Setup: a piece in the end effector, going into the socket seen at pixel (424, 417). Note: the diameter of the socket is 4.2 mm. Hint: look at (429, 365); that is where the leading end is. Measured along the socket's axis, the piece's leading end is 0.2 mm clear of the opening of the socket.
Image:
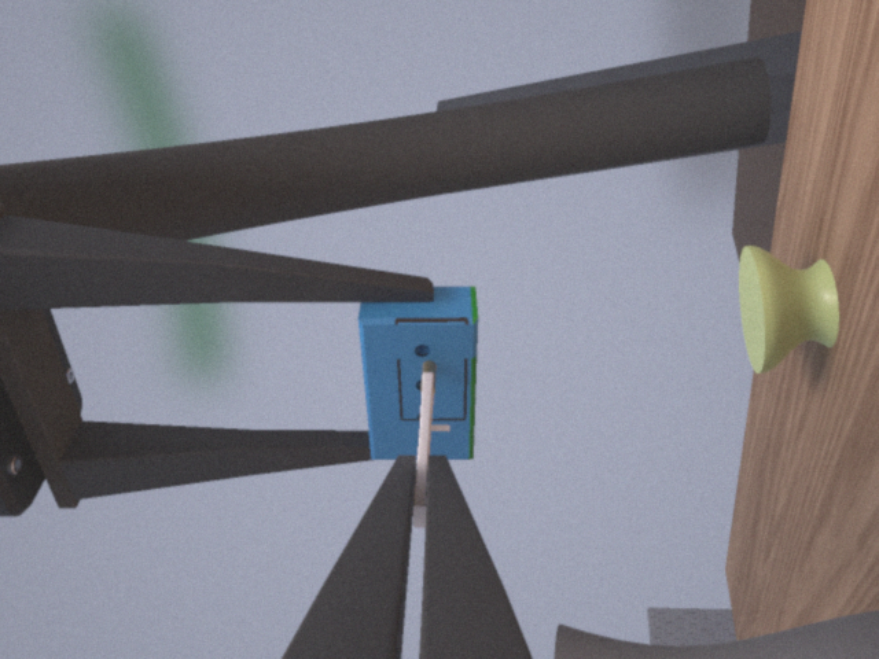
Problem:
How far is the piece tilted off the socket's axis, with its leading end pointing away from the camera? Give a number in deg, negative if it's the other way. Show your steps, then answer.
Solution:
If it were straight, the piece would be seen about 39° from end-on
It's seen about 41° from end-on
Its tail end leans 41 - 39 = 2° away from the camera, so its leading end points toward the camera
=> -2
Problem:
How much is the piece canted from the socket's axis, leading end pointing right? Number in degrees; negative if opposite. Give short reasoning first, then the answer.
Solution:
Leading end at (429, 365)
30 mm back along its center line: (424, 451)
If it were straight, that would be at (428, 449)
The difference has a component of 4.2 px left
At about 4.38 px/mm, that's 4.2 / 4.38 = 1.0 mm
Its tail end leans asin(1.0 / 30) = 2° that way, so its leading end points right
=> 2
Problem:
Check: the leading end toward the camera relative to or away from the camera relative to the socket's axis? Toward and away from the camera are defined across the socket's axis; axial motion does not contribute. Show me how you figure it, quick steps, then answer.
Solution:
Leading end at (429, 365), socket at (424, 417)
Gap along the axis ≈ 0.2 mm
Pushed straight in, it lands at (429, 364)
Its miss has a component of 52.5 px toward the camera
Scale that way ≈ 2.75 px/mm
Offset = 52.5 / 2.75 = 19.1 mm
=> Toward
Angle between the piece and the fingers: 26°
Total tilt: 2°
